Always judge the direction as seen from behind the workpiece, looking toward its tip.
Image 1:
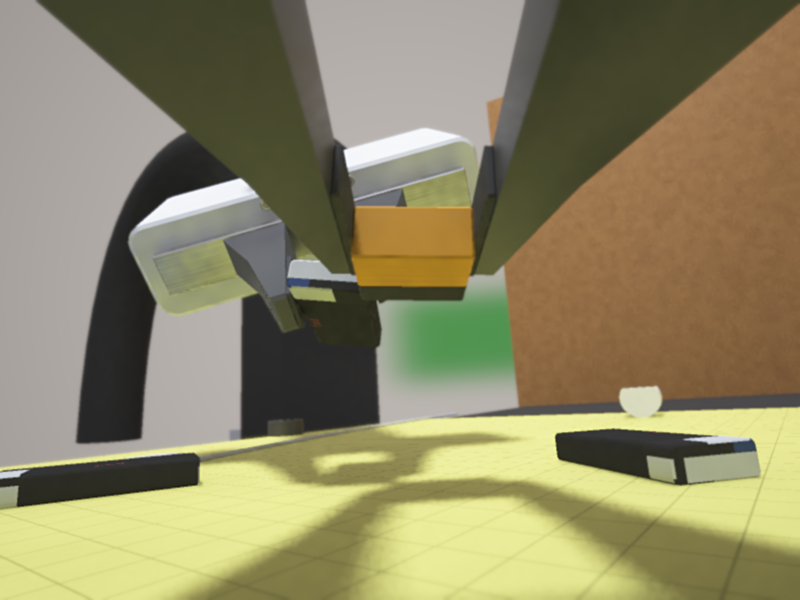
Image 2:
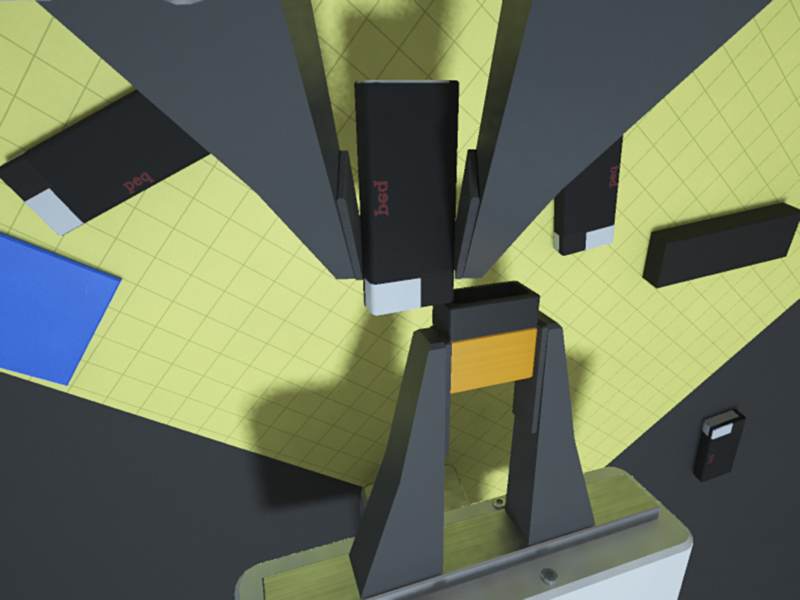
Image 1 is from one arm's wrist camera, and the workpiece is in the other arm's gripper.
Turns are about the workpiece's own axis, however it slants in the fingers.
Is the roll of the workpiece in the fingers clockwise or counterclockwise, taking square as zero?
Counterclockwise
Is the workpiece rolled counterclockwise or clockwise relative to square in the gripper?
Counterclockwise
